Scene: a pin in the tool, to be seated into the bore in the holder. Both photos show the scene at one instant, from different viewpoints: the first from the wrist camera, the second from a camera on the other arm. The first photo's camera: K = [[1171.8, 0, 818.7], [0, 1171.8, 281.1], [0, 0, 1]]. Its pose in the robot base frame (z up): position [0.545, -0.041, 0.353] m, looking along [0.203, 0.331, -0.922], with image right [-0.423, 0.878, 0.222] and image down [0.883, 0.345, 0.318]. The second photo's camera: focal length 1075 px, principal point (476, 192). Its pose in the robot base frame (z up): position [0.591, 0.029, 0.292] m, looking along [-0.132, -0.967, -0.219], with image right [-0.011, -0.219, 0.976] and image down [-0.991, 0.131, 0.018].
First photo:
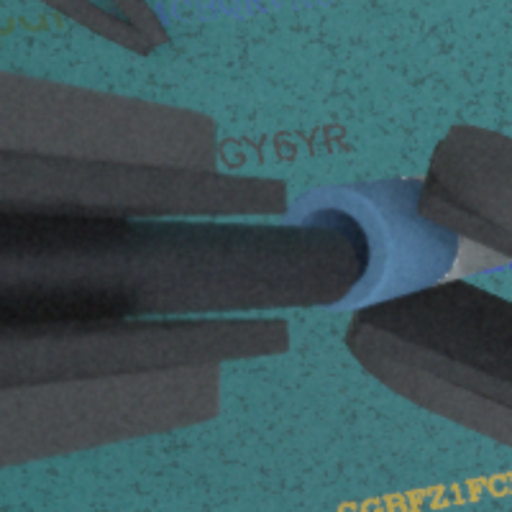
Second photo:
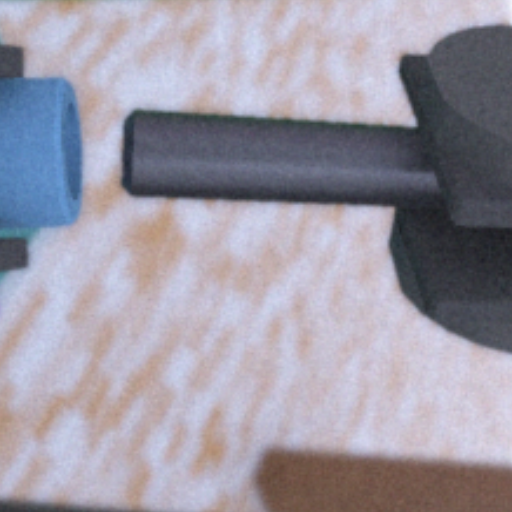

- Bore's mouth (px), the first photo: (331, 249)
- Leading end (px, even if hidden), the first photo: (328, 266)
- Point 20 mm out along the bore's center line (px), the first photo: (177, 280)
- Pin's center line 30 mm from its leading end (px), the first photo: (32, 268)
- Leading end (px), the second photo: (121, 152)
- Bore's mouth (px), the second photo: (73, 151)
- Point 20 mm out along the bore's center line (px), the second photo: (331, 144)
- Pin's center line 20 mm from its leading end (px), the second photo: (376, 165)
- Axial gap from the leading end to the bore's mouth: 3.8 mm
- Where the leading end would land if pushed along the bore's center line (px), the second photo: (68, 154)
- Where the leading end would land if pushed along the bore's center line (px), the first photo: (352, 260)
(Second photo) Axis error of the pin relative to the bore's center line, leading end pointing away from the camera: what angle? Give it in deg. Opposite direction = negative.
-5.8
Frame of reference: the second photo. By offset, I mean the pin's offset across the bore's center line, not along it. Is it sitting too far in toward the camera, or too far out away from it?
Too far in toward the camera
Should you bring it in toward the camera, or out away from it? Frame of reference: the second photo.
Out away from it
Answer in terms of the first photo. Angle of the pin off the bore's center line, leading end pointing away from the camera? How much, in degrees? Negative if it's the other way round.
-1.0
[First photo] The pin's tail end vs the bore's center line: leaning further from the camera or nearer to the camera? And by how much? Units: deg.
Further, 1.0°
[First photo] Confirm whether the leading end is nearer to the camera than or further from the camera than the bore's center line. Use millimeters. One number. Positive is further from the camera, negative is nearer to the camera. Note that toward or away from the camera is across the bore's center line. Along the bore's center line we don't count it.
-1.8
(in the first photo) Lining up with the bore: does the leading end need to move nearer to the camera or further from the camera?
Further
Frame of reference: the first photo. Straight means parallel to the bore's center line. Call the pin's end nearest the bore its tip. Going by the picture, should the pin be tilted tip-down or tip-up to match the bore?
tip-up
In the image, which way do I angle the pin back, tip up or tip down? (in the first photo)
Tip up
